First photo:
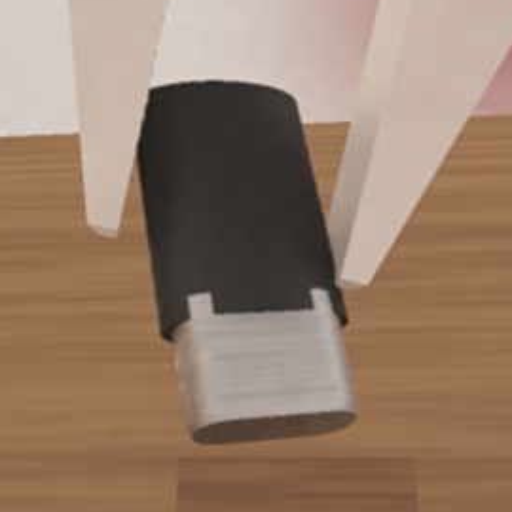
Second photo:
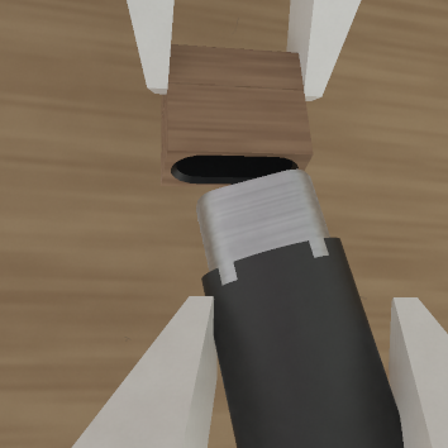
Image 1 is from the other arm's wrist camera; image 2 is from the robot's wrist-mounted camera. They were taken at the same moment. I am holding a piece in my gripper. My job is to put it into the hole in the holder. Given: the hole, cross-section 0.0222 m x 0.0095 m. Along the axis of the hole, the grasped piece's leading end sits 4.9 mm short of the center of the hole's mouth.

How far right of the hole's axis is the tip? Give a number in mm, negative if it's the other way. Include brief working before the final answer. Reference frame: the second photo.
Tip at (252, 188), hole at (235, 170)
Gap along the axis ≈ 4.9 mm
Pushed straight in, it lands at (250, 164)
Its miss has a component of 15.7 px right
Scale that way ≈ 5.36 px/mm
Offset = 15.7 / 5.36 = 2.9 mm
=> +2.9
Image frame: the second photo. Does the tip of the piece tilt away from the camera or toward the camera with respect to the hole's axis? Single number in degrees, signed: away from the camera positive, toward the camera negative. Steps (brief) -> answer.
If it were straight, the piece would be seen about 65° from end-on
It's seen about 67° from end-on
Its rear end leans 67 - 65 = 2° away from the camera, so its tip points toward the camera
=> -2
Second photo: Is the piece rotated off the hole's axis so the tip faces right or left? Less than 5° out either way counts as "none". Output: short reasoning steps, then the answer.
Tip at (252, 188)
30 mm back along its center line: (300, 361)
If it were straight, that would be at (266, 366)
The difference has a component of 33.9 px right
At about 6.42 px/mm, that's 33.9 / 6.42 = 5.3 mm
Its rear end leans asin(5.3 / 30) = 10° that way, so its tip points left
=> left
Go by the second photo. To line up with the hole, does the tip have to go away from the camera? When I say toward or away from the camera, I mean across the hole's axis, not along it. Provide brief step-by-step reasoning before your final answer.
The second photo: tip at (252, 188), hole at (235, 170)
The first photo: tip at (275, 428), hole at (295, 474)
Let g be the gap along the axis, d the offset away from the second photo's camera, and s the offset to the right in the second photo
s ≈ 2.9 mm
In the second photo it looks 3.5 mm out along the axis: 0.89 g + 0.46 d - 0.01 s = 3.5
In the first photo it looks 5.5 mm out along the axis: 0.96 g - 0.28 d + 0.06 s = 5.5
Solving: g = 5.0 mm, d = -2.0 mm
=> yes
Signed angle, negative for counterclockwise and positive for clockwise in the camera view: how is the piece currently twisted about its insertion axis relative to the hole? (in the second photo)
-15°
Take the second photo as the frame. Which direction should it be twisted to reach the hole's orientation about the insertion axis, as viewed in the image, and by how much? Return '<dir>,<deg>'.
clockwise,15
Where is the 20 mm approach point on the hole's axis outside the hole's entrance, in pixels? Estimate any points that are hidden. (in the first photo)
(295, 322)
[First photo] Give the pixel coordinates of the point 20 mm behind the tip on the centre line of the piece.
(248, 281)
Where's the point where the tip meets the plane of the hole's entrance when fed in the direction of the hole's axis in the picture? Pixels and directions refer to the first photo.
(275, 468)
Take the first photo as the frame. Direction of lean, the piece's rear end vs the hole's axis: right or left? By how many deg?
left, 10°
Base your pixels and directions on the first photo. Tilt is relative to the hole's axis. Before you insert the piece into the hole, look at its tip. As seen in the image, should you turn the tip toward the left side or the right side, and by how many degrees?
The left side, 10 degrees
